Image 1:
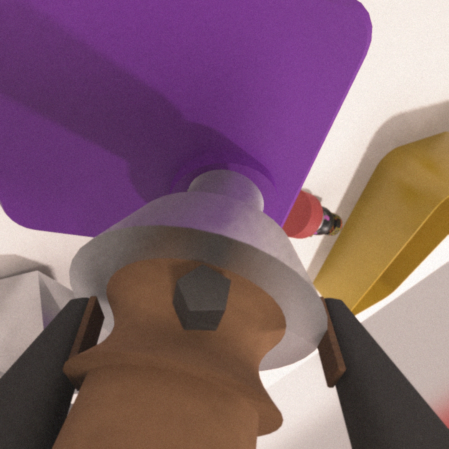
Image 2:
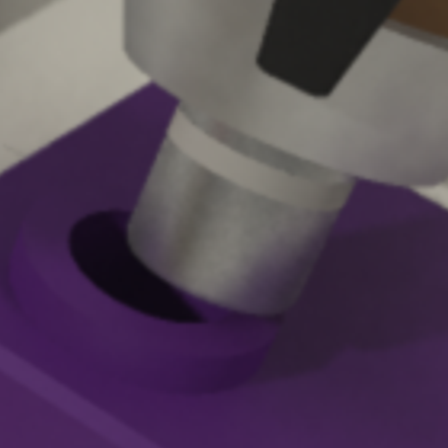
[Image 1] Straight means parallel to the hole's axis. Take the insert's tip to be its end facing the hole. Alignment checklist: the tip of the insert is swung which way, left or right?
right
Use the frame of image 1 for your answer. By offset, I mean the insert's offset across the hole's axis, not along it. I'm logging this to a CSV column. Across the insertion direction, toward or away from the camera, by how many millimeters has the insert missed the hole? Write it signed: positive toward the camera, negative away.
5.8
